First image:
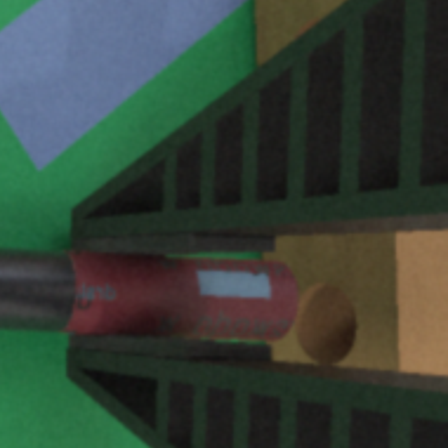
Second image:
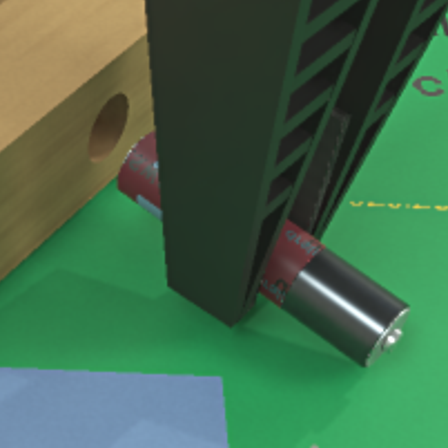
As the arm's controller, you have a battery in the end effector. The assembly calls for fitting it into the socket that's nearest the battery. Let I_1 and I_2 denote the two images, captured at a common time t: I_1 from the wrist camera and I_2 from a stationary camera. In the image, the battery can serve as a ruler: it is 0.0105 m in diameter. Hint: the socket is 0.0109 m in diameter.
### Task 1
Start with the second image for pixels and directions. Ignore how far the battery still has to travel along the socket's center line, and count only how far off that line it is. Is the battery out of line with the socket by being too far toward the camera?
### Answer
Yes
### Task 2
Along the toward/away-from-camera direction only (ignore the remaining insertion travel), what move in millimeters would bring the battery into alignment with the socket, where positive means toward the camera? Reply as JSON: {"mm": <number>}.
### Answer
{"mm": -2}
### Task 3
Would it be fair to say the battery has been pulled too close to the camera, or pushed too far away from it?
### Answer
pulled
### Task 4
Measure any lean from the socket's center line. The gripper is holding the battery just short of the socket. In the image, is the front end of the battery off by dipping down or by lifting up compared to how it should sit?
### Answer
up
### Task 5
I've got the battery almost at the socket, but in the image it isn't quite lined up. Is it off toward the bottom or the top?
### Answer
bottom
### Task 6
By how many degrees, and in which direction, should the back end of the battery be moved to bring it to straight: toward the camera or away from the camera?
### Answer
1.9°, toward the camera
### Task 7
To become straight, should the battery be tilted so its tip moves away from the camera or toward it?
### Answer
It should be tilted so its tip moves away from the camera.
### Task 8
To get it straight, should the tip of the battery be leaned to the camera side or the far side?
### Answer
Lean it 1.9° to the far side.
